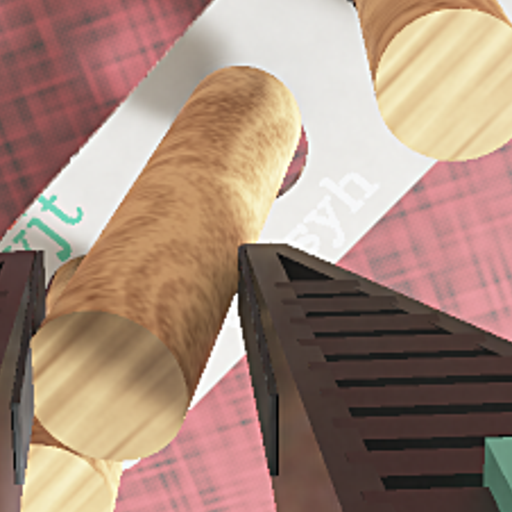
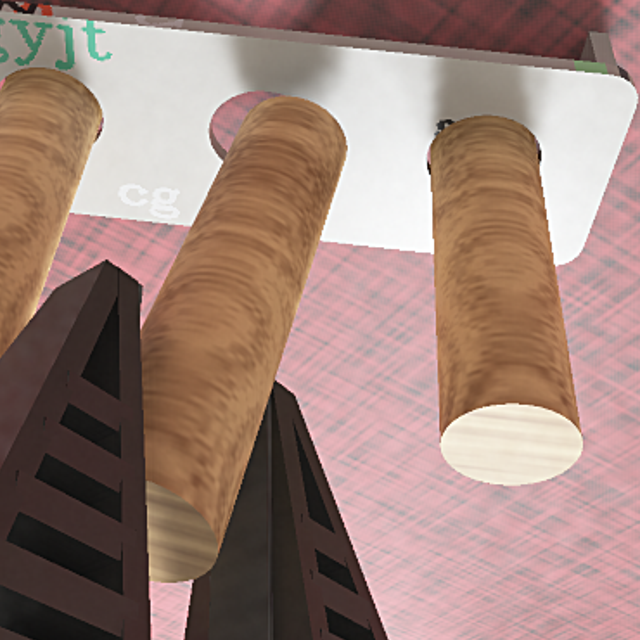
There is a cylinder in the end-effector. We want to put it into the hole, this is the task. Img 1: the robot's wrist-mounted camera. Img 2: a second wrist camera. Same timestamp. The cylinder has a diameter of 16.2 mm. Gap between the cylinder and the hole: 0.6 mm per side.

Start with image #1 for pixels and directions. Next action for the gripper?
Swing the cylinder's tail end 9° to the right and 4° toward the viewer, pivoting on its tip. Move the cylinder 0.9 mm to the right and 6.5 mm away from the viewer. Then push it straight in.
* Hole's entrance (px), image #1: (247, 149)
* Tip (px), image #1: (243, 120)
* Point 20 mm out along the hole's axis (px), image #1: (243, 200)
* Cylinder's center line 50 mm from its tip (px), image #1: (152, 294)
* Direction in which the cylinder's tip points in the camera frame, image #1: [0.25, -0.34, 0.91]
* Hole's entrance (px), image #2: (264, 136)
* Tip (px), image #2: (293, 143)
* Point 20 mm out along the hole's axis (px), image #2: (250, 225)
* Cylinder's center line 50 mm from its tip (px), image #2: (192, 391)
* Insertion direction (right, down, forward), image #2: [0.10, -0.66, 0.75]
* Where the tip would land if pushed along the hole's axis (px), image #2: (296, 116)
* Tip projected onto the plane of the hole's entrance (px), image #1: (245, 106)
